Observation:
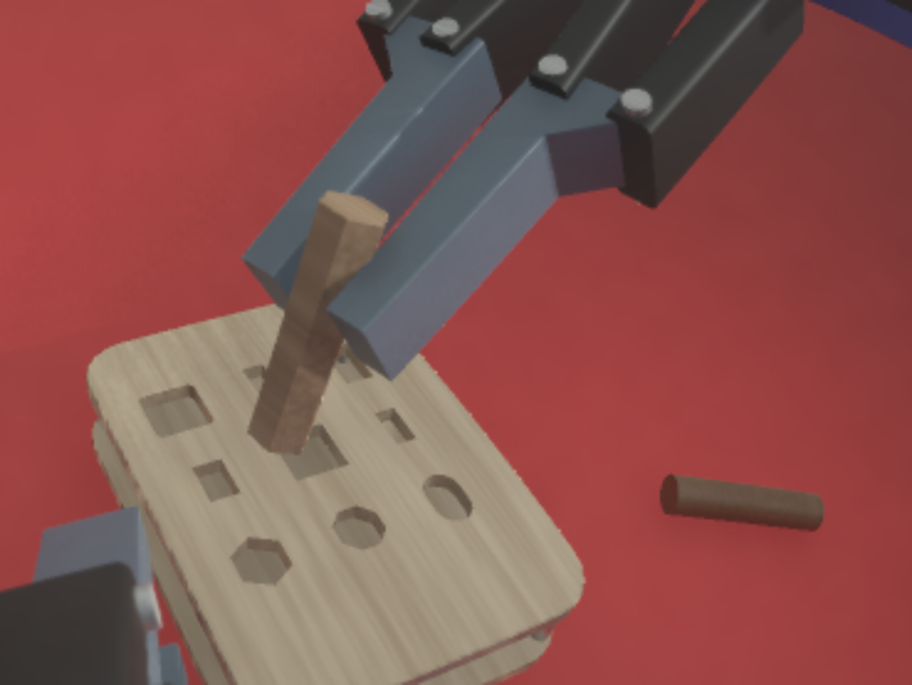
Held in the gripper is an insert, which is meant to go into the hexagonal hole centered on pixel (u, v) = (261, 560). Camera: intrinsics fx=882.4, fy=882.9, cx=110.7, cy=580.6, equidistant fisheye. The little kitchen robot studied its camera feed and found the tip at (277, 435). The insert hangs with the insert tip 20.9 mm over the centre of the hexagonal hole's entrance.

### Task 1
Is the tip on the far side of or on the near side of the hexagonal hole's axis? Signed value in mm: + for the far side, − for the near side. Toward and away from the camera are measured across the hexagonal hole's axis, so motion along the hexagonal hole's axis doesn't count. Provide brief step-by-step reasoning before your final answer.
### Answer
Tip at (277, 435), hexagonal hole at (261, 560)
Gap along the axis ≈ 20.9 mm
Pushed straight in, it lands at (268, 510)
Its miss has a component of 50.8 px to the far side
Scale that way ≈ 4.24 px/mm
Offset = 50.8 / 4.24 = 12.0 mm
Answer: 12.0
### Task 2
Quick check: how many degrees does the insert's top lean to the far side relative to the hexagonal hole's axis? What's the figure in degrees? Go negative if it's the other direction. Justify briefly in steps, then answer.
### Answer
If it were straight, the insert would be seen about 44° from end-on
It's seen about 54° from end-on
Its top leans 54 - 44 = 10° to the far side, so its tip points to the near side
Answer: 10
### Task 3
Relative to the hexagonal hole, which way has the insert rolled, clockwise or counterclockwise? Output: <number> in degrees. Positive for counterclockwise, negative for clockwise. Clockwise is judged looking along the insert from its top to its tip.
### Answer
15
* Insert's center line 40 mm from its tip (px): (346, 233)
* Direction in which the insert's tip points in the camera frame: [-0.14, 0.65, 0.75]
